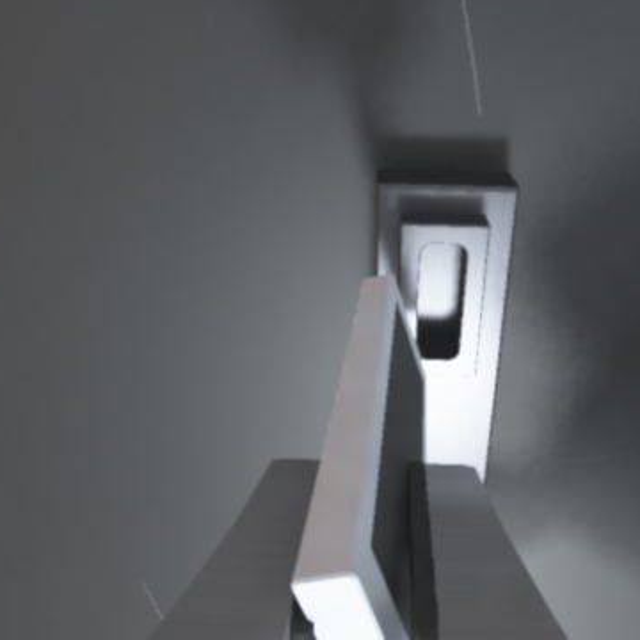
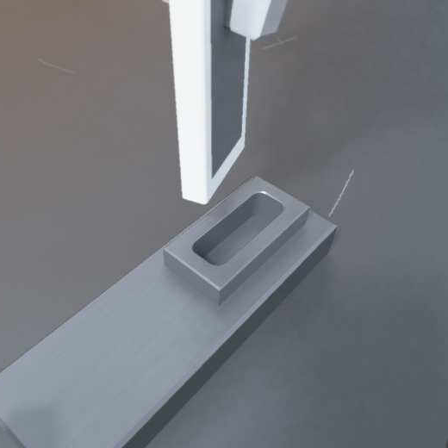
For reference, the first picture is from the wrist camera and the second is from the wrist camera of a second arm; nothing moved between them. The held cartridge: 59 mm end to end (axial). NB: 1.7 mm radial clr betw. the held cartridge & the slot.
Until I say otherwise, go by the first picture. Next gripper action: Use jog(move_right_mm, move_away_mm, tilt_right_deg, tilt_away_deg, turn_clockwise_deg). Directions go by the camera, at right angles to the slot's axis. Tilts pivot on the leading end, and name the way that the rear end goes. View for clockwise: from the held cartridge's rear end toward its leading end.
jog(9.3, 1.7, 3, 1, 18)

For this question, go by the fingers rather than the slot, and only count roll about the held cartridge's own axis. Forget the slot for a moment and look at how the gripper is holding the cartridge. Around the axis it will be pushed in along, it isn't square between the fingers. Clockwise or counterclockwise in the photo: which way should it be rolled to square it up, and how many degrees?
clockwise, 18 degrees

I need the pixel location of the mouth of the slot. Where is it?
[440, 304]

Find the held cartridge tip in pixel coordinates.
[395, 330]

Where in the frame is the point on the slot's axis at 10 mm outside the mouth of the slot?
[444, 330]

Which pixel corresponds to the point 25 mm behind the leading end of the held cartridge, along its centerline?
[387, 419]

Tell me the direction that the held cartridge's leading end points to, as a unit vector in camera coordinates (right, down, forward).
[0.07, -0.35, 0.93]

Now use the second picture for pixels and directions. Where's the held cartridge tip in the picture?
[215, 170]

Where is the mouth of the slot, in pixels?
[240, 225]

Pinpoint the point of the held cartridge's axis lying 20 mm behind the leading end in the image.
[215, 95]

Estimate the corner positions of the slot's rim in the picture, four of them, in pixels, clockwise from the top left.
[187, 246], [259, 189], [288, 206], [218, 268]

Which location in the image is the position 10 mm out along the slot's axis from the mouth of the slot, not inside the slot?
[243, 196]

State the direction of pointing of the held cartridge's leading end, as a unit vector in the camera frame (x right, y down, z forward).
[-0.01, 0.70, 0.72]

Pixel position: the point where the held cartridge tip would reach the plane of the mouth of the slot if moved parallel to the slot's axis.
[213, 205]

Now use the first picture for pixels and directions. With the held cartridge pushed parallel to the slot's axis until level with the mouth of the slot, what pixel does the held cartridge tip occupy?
[395, 300]
